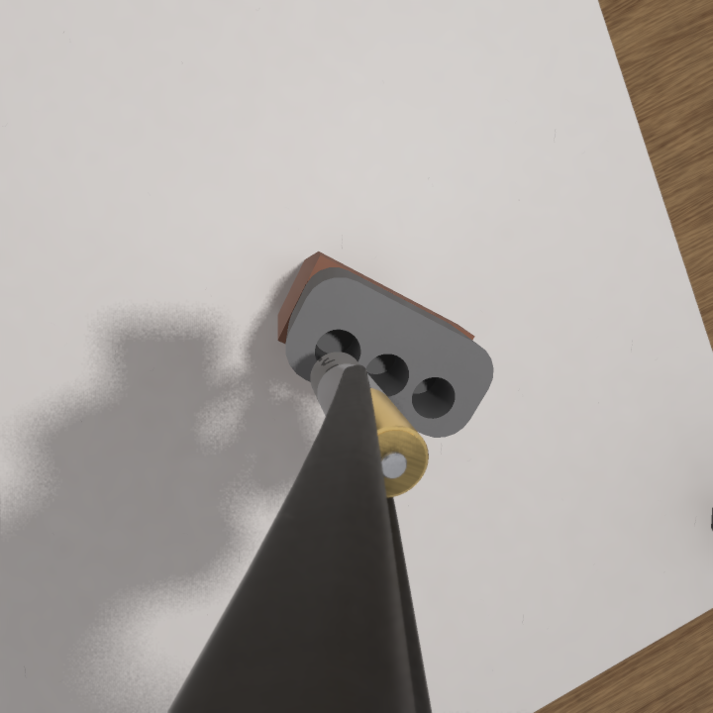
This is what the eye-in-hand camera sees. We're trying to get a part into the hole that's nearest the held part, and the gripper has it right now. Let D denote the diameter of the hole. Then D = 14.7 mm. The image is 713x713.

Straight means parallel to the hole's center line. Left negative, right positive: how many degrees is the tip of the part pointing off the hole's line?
-7.9°
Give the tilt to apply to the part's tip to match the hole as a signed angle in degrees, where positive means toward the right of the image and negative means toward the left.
+7.9°
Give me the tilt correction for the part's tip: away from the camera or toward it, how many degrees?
Away from the camera, 2.3°
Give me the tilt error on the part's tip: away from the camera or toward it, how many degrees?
Toward the camera, 2.3°
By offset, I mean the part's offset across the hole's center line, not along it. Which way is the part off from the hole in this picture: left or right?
left
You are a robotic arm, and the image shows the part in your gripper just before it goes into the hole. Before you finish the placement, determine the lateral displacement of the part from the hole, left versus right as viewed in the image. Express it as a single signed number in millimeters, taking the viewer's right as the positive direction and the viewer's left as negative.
-2 mm
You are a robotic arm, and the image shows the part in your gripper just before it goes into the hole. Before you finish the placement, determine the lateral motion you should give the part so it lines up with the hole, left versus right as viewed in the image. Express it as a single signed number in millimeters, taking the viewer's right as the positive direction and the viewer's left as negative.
+2 mm
